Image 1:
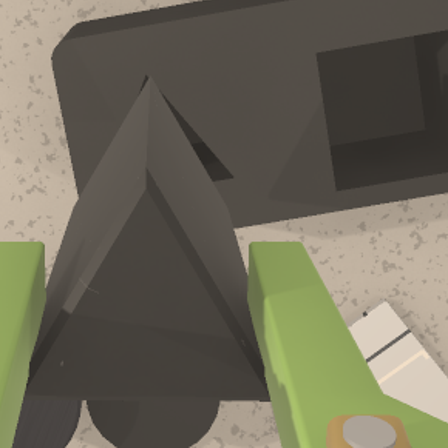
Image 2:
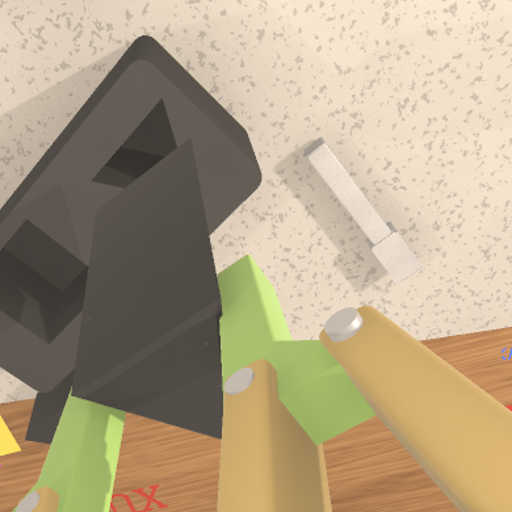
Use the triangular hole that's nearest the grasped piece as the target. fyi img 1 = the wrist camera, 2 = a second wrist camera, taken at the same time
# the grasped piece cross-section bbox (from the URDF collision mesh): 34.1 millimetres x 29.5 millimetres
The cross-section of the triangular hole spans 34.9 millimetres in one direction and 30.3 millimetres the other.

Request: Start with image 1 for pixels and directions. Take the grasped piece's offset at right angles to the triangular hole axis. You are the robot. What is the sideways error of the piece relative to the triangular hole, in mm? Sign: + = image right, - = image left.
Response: -2.5 mm

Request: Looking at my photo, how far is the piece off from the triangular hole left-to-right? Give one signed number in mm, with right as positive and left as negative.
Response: -2.5 mm

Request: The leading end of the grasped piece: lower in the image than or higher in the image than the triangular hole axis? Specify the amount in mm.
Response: Higher, 4.4 mm

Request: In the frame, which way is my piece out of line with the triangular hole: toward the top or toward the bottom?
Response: top

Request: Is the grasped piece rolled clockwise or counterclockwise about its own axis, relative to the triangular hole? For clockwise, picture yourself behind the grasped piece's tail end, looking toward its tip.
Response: Clockwise

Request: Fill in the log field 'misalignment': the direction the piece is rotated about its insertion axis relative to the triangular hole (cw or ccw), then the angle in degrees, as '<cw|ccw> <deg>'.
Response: cw 10

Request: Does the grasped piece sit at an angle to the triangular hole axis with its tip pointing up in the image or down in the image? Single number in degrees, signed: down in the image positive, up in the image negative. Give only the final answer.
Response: 2
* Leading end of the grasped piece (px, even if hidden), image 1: (150, 162)
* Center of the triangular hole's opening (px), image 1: (160, 151)
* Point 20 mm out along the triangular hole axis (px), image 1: (161, 173)
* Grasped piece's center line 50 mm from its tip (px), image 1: (148, 232)
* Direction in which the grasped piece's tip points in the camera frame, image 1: [0.01, -0.13, 0.99]
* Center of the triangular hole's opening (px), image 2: (149, 162)
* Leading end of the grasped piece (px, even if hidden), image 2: (163, 199)
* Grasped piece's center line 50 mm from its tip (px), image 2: (168, 285)
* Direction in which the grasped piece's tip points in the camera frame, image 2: [-0.02, -0.60, 0.80]
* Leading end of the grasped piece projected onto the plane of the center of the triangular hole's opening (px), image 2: (163, 168)
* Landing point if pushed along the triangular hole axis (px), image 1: (150, 134)

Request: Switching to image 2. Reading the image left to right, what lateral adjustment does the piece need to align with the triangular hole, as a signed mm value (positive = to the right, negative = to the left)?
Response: -4.7 mm
